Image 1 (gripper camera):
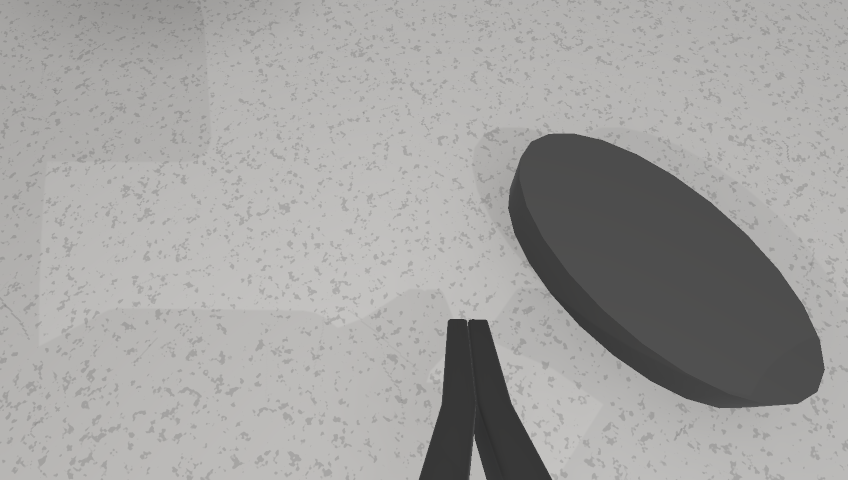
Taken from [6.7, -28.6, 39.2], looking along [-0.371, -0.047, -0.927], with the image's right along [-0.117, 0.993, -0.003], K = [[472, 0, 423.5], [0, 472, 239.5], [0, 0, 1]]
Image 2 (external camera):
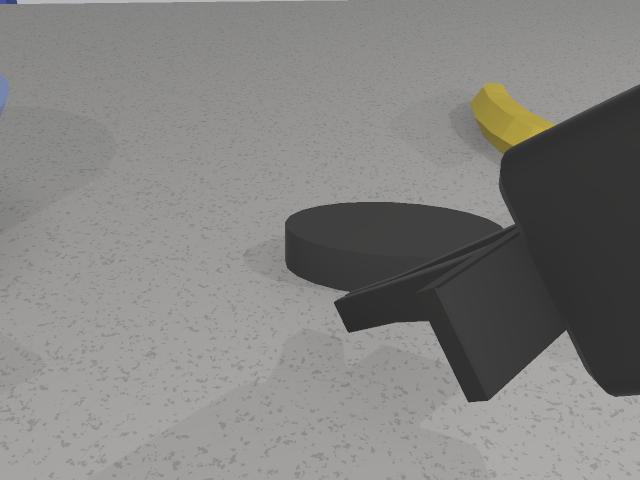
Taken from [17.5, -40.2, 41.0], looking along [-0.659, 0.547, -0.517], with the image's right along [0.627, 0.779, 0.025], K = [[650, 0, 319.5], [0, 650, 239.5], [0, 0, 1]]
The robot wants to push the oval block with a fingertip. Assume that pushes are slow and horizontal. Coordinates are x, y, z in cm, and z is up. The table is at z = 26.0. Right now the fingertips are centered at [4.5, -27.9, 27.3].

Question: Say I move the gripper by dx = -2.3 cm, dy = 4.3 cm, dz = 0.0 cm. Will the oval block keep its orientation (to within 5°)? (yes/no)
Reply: yes

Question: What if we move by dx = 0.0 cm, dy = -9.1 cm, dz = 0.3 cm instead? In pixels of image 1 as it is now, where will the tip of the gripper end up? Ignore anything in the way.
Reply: [107, 294]
